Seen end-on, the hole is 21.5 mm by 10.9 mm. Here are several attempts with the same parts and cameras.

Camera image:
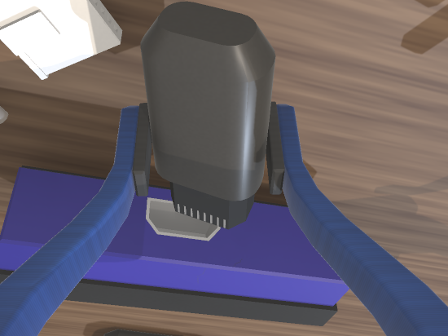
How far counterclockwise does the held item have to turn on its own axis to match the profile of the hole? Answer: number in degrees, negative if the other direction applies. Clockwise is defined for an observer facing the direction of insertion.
23
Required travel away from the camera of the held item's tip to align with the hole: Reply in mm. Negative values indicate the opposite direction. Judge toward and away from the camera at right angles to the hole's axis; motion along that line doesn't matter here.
12.0
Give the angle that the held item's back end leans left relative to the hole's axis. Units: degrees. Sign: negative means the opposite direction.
15
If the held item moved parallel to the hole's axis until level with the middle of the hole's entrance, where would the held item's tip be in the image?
(186, 257)

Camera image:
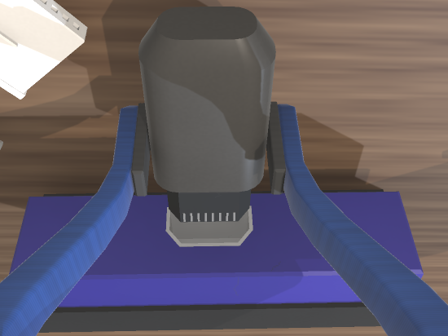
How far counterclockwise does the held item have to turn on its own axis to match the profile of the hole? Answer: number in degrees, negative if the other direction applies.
0
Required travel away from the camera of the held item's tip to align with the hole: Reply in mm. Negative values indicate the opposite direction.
0.0
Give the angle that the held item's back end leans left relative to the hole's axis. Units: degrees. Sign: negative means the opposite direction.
0
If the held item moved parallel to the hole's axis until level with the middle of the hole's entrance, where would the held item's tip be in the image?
(209, 225)

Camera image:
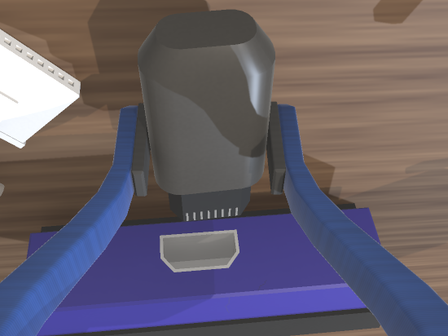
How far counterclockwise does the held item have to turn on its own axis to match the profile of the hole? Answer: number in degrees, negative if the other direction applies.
-2
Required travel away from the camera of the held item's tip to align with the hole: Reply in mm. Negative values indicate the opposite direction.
1.3
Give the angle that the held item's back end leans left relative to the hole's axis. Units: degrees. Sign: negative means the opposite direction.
0
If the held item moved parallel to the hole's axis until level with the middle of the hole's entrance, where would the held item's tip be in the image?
(210, 254)

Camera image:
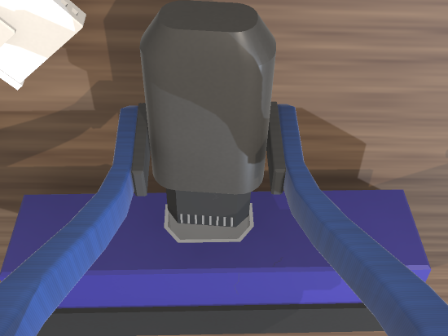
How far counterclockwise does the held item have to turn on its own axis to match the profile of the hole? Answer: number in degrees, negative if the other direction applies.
6
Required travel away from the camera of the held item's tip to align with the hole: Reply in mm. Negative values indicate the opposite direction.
0.1
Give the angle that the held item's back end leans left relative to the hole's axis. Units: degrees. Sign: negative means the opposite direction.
0
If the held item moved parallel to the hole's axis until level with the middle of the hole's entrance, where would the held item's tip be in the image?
(208, 222)

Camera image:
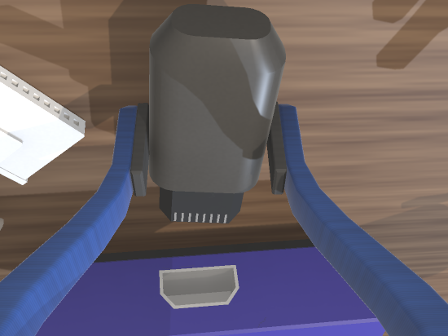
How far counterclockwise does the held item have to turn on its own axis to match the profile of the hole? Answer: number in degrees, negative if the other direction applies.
5
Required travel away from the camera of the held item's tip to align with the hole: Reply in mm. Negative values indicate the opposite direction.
-4.3
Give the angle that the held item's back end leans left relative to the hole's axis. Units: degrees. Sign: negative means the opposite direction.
-3
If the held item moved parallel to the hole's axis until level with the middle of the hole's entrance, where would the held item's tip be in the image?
(198, 273)
